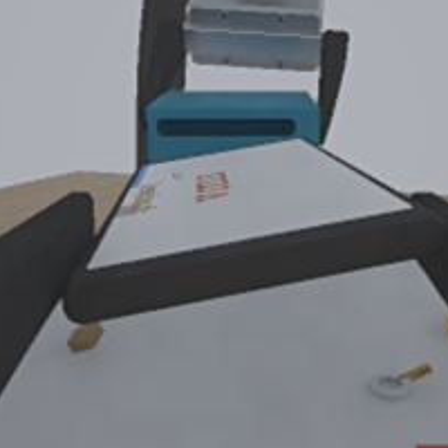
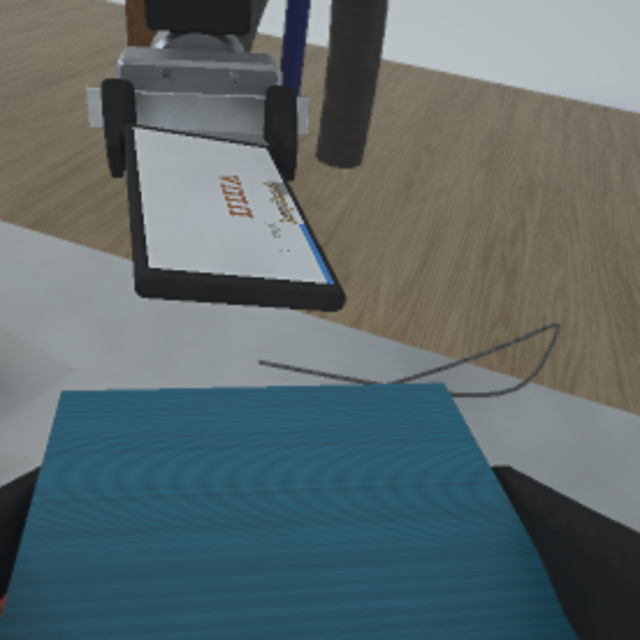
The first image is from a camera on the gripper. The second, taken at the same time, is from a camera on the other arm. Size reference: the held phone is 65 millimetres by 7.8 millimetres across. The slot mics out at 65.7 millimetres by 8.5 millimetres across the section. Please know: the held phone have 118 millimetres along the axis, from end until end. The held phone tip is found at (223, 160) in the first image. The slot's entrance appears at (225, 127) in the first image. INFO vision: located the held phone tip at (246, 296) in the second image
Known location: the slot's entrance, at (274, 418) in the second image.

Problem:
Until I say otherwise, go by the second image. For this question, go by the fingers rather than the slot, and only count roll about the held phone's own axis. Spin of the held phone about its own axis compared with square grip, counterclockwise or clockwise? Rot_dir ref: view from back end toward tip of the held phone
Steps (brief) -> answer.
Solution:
Across its tip, its midline runs from (139, 288) to (342, 304)
Square in the fingers, that would run from (139, 303) to (346, 290)
So it's rolled about 9° counterclockwise
Answer: Counterclockwise
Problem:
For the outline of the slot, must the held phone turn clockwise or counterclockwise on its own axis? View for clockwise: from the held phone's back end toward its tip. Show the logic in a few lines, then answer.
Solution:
Across its tip, its midline runs from (139, 288) to (342, 304)
Matched to the slot, that would run from (139, 302) to (346, 290)
So it's rolled about 9° counterclockwise
Answer: Clockwise
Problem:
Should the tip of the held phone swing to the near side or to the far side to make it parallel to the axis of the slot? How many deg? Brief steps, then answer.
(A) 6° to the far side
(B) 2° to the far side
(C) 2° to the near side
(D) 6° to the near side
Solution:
Tip at (246, 296)
50 mm back along its center line: (222, 216)
If it were straight, that would be at (236, 228)
The difference has a component of 14.6 px to the near side
At about 2.67 px/mm, that's 14.6 / 2.67 = 5.5 mm
Its back end leans asin(5.5 / 50) = 6° that way, so its tip points to the far side
Answer: D
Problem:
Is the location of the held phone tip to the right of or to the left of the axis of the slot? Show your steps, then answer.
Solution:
Tip at (246, 296), slot at (274, 418)
Gap along the axis ≈ 57.8 mm
Pushed straight in, it lands at (266, 424)
Its miss has a component of 9.0 px left
Scale that way ≈ 4.5 px/mm
Offset = 9.0 / 4.5 = 2.0 mm
Answer: Left
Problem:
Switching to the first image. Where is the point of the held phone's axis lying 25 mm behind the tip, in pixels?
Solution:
(227, 172)
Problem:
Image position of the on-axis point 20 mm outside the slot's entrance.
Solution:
(223, 136)
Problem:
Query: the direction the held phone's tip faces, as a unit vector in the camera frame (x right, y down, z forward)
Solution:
[-0.10, -0.09, 0.99]
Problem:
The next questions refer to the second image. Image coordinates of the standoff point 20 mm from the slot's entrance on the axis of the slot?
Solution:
(265, 365)
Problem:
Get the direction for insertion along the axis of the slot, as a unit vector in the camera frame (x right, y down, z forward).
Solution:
[0.11, 0.63, -0.77]
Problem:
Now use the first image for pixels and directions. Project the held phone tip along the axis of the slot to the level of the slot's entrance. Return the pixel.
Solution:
(229, 130)
